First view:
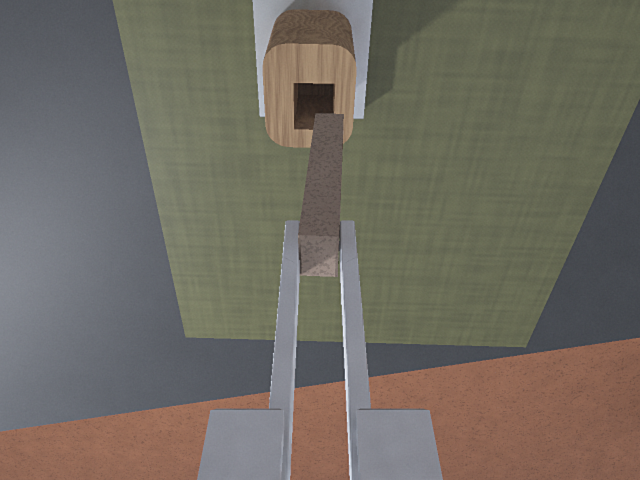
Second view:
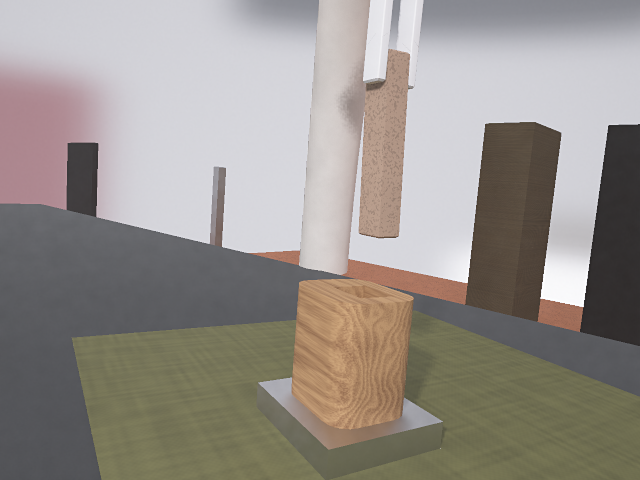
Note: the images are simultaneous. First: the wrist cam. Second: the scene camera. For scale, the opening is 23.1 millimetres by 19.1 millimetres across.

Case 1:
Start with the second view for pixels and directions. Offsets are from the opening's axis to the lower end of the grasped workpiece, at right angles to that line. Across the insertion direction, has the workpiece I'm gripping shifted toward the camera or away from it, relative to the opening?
It has shifted away from the camera.
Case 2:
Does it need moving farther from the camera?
No.
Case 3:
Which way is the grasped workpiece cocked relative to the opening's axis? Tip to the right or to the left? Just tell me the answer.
Right
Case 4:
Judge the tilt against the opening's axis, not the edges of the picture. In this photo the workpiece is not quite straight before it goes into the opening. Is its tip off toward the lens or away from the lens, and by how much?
Away from the lens, 2°
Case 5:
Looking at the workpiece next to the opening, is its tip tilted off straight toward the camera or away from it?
Its tip is tilted off away from the camera.
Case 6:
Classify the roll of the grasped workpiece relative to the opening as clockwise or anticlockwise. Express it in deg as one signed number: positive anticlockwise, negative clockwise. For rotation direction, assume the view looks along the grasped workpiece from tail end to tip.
1
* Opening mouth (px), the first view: (314, 107)
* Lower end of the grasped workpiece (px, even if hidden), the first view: (329, 130)
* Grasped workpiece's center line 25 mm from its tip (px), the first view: (326, 159)
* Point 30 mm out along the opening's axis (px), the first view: (312, 137)
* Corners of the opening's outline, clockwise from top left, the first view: (293, 82), (335, 83), (333, 130), (294, 129)
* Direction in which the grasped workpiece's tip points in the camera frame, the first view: [0.05, -0.63, 0.78]
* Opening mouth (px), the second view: (363, 291)
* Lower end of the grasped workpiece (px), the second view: (378, 236)
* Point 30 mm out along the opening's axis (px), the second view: (368, 228)
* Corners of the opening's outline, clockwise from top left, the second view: (333, 287), (365, 285), (394, 296), (360, 298)
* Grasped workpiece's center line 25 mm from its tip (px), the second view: (381, 183)
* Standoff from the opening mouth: 26 mm
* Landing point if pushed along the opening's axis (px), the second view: (373, 290)
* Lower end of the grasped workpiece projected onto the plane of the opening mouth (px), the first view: (329, 104)
